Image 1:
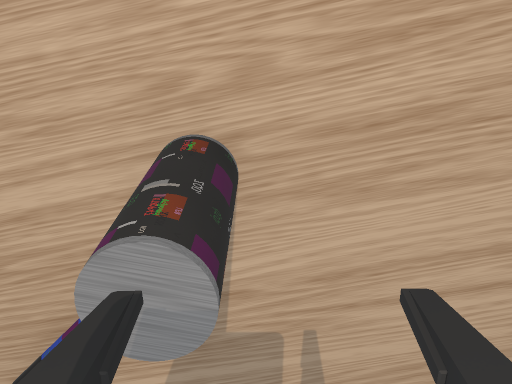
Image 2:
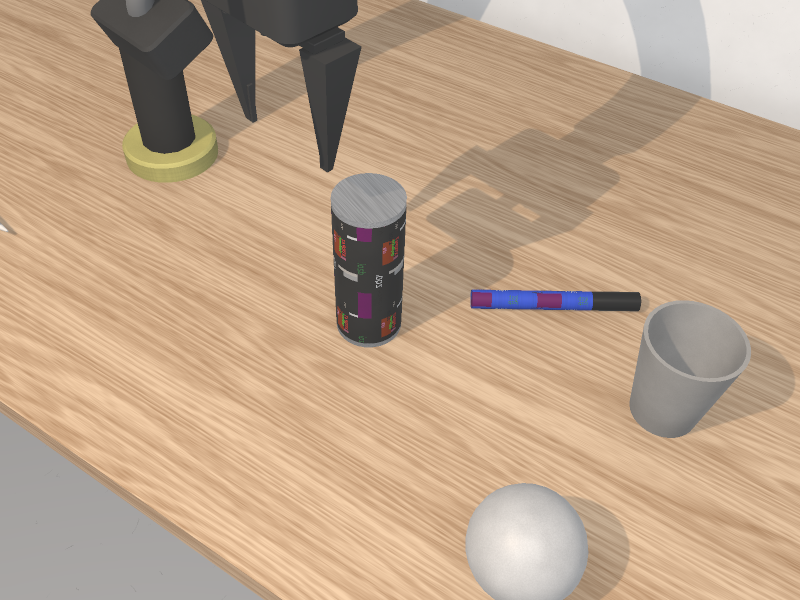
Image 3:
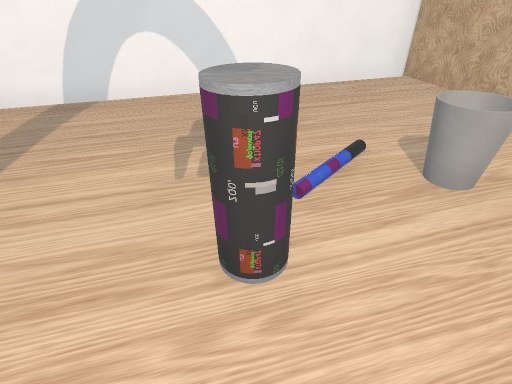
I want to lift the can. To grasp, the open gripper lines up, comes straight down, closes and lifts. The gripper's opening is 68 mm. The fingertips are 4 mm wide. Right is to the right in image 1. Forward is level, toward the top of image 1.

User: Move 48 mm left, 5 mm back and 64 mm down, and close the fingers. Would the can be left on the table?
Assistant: Yes

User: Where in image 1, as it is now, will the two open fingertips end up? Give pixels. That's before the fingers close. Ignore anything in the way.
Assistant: (65, 209) and (234, 207)

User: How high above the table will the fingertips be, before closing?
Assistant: 107 mm

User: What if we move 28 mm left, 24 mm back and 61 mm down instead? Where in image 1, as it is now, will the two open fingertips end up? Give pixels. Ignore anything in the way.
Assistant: (116, 254) and (283, 252)

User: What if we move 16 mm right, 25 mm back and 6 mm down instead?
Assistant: (207, 353) and (437, 353)

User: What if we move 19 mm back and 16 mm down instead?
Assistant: (161, 314) and (378, 313)

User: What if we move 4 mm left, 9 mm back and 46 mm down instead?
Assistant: (164, 241) and (351, 239)

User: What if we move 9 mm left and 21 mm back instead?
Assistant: (119, 355) and (359, 354)

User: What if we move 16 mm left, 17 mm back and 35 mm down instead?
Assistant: (127, 276) and (322, 275)
